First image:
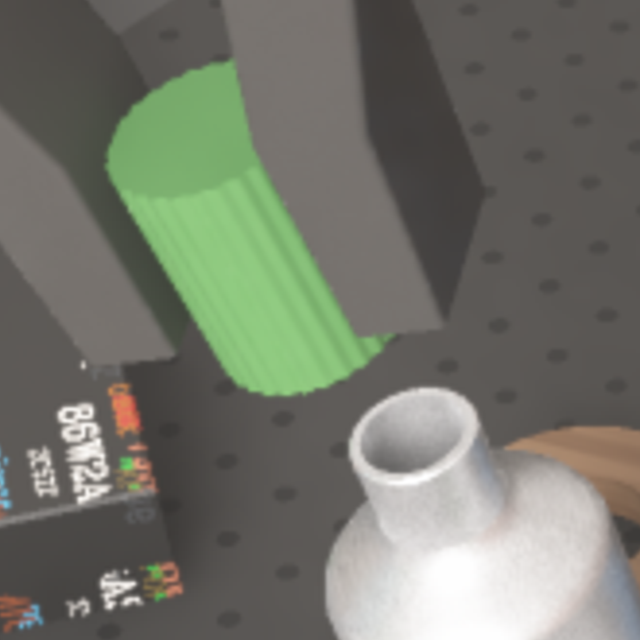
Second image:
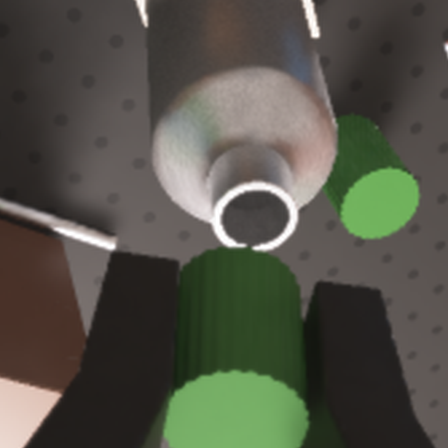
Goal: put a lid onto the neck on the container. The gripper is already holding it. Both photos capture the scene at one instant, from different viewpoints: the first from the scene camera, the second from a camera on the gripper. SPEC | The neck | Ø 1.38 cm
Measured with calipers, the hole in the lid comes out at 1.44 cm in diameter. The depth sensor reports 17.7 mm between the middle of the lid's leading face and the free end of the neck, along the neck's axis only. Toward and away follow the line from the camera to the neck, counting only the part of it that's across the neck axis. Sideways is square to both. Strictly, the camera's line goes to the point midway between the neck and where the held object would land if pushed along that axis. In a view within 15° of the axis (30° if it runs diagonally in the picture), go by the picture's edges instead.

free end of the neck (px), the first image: (412, 433)
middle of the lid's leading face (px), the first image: (313, 326)
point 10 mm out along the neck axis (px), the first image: (382, 365)
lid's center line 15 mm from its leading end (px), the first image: (250, 214)
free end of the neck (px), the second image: (255, 218)
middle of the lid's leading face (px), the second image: (235, 297)
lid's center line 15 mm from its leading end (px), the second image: (235, 367)
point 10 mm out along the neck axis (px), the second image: (261, 257)
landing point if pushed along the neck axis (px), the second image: (226, 225)
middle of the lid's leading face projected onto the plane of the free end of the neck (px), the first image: (369, 448)

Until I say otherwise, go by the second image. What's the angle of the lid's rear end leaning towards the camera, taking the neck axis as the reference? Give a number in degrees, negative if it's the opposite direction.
+2

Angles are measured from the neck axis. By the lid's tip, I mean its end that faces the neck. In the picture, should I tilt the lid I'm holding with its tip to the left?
Yes

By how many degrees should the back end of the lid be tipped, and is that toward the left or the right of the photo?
4°, toward the right.

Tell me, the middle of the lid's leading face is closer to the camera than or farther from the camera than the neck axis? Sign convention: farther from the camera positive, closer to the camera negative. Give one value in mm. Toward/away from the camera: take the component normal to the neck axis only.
+0.6

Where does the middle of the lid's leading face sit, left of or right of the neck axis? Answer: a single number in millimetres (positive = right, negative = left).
-4.7

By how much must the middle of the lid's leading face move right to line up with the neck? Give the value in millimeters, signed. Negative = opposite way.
+4.7

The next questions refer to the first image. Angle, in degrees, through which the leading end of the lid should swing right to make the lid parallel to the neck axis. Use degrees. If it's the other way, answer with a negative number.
-4
